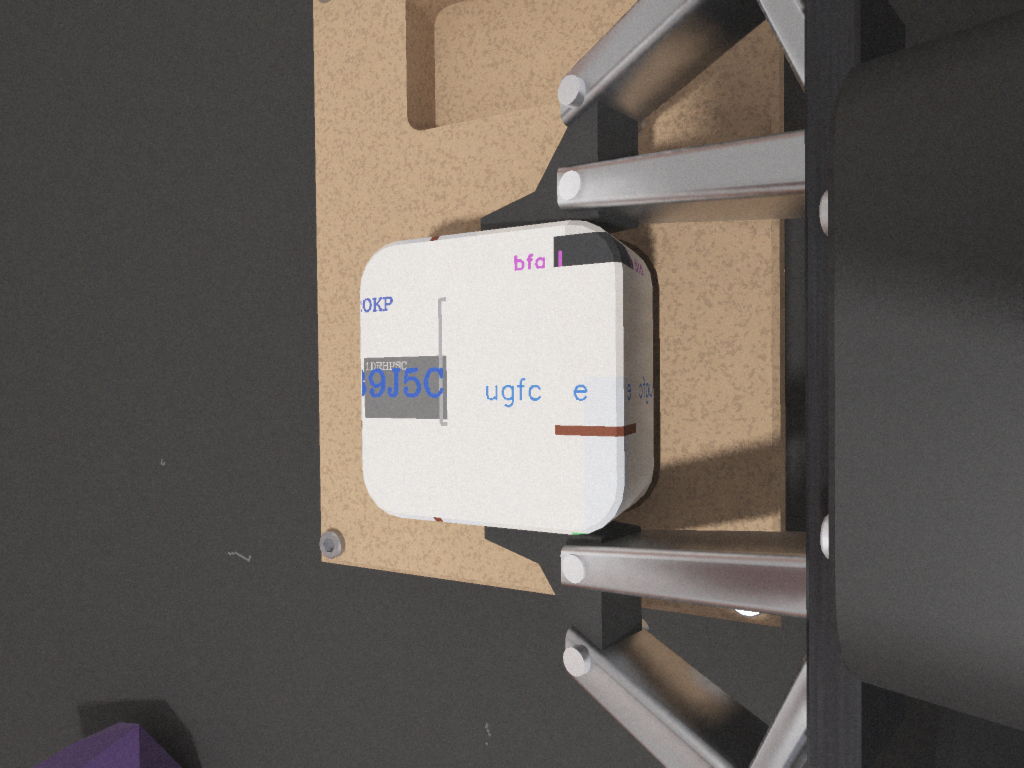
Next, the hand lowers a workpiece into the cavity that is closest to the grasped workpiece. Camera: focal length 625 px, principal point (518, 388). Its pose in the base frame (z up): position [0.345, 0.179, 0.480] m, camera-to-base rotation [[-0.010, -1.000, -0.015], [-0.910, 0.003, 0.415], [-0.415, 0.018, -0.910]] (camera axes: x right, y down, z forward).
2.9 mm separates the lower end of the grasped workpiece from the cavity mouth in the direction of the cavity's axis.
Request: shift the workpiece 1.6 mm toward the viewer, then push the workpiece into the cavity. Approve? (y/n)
No. That move goes the wrong way. Move the workpiece 1.6 mm away from the viewer. Then guide it straight in.
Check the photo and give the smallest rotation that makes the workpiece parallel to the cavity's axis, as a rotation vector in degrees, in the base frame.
[0, 0, 0]
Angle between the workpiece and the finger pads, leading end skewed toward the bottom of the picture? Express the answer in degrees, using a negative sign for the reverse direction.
0.0
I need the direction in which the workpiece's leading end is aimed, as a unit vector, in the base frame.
[0.00, 0.00, -1.00]
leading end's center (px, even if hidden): (530, 378)
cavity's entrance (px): (528, 378)
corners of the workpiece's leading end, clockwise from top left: (427, 268), (648, 247), (650, 506), (430, 490)
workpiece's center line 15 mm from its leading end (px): (497, 378)
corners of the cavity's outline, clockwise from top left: (416, 258), (659, 232), (660, 519), (420, 499)
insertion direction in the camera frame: [0.42, -0.02, 0.91]
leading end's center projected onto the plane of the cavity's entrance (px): (535, 378)
